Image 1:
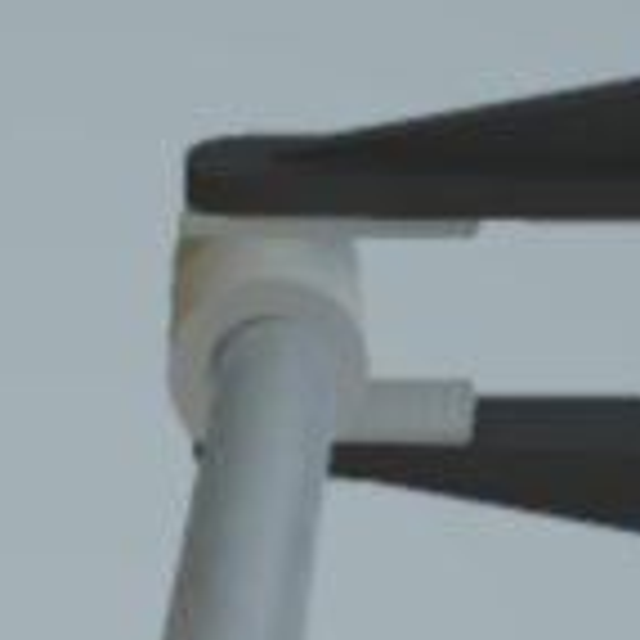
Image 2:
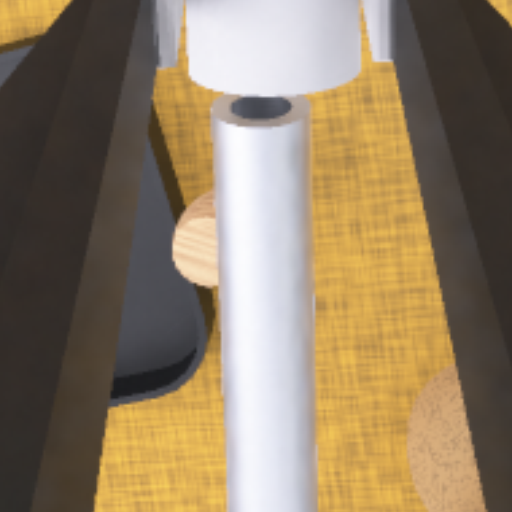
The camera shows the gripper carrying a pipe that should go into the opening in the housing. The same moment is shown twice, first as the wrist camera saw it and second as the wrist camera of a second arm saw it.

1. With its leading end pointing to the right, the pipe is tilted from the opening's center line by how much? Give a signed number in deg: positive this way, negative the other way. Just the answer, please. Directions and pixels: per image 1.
5

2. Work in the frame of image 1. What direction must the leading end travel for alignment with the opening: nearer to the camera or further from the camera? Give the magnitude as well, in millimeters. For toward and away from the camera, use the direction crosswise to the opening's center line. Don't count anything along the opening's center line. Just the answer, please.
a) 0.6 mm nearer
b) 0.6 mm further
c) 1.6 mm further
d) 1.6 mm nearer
c

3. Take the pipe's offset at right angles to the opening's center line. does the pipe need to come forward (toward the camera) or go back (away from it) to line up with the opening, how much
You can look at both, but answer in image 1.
back, 1.6 mm
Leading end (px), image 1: (277, 377)
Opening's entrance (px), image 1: (267, 374)
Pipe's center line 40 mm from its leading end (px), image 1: (239, 605)
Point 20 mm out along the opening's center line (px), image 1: (269, 477)
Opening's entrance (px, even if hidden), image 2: (274, 68)
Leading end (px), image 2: (260, 106)
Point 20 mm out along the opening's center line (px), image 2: (279, 237)
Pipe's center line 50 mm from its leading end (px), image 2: (272, 484)
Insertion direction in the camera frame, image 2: [-0.04, -0.97, -0.24]
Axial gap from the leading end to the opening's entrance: 4.1 mm
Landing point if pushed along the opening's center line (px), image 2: (259, 71)
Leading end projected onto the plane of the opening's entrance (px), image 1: (276, 357)
